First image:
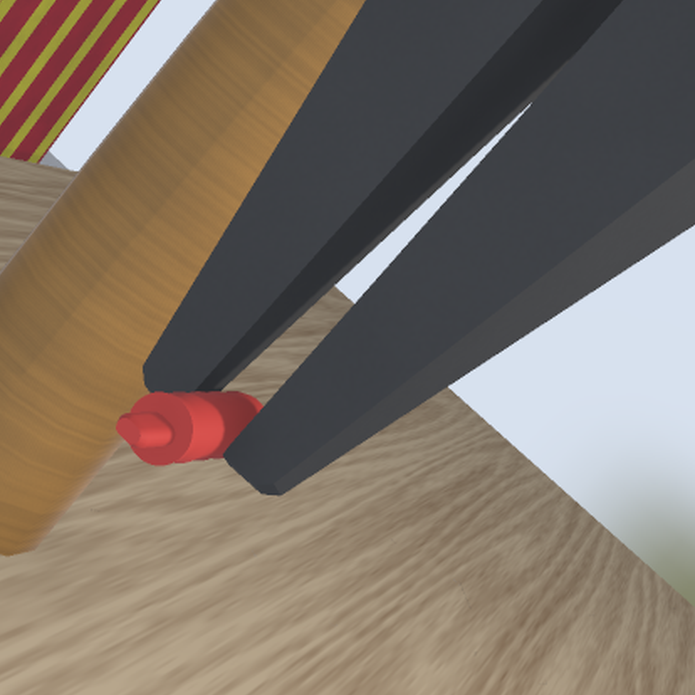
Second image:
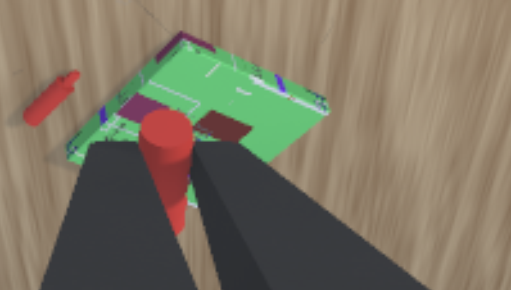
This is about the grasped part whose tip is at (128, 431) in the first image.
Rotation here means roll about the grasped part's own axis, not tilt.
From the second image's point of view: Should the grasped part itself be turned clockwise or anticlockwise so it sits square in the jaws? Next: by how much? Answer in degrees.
clockwise, 4°
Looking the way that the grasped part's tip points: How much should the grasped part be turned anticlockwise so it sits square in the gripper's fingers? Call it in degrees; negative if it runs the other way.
-4
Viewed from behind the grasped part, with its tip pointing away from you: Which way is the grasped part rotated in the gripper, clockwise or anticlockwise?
anticlockwise
